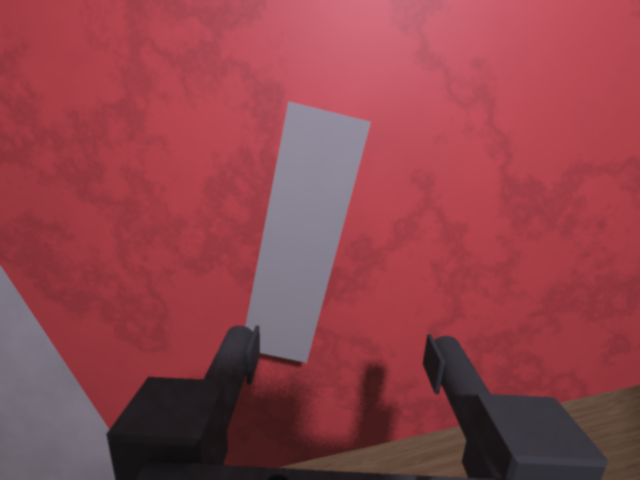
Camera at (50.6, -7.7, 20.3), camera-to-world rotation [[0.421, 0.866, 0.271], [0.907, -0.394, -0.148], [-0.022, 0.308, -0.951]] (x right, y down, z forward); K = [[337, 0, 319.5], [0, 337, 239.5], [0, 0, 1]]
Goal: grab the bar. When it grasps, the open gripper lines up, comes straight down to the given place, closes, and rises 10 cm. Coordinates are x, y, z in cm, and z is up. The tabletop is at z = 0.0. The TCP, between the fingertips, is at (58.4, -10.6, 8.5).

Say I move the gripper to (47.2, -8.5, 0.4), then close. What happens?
The fingers miss it, and close on air.

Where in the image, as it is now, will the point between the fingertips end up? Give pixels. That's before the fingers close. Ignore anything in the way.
(286, 76)

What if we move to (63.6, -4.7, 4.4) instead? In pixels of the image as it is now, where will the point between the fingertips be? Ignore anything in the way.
(477, 335)

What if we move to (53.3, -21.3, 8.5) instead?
(53, 337)

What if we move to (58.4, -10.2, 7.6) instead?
(348, 328)

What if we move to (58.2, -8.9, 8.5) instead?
(378, 326)
